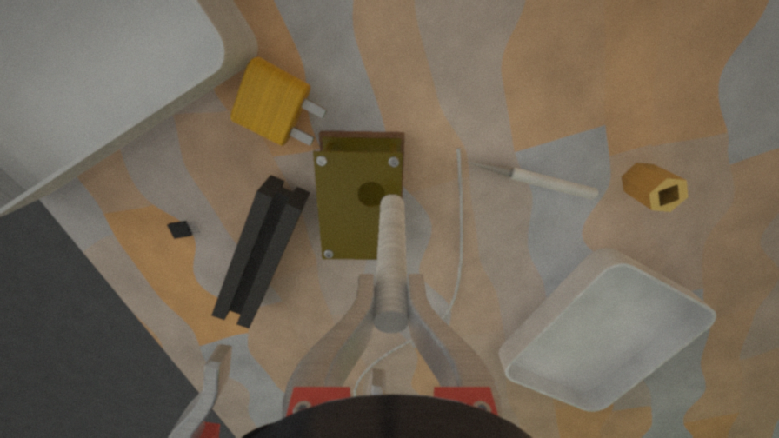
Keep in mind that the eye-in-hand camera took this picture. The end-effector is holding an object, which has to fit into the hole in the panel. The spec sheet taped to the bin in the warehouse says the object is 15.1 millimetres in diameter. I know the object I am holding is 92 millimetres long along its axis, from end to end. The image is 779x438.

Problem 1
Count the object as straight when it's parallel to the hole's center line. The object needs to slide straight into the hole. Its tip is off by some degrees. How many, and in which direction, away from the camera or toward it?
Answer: 8.4 degrees, toward the camera.

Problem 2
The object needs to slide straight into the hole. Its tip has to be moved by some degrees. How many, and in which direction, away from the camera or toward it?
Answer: 8.4 degrees, away from the camera.

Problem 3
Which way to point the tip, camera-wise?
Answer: Away from the camera.

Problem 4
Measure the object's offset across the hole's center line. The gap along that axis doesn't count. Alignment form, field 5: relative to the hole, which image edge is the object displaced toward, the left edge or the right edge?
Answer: Right edge

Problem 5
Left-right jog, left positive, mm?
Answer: 14 mm

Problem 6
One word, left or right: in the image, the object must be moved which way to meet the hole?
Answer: left
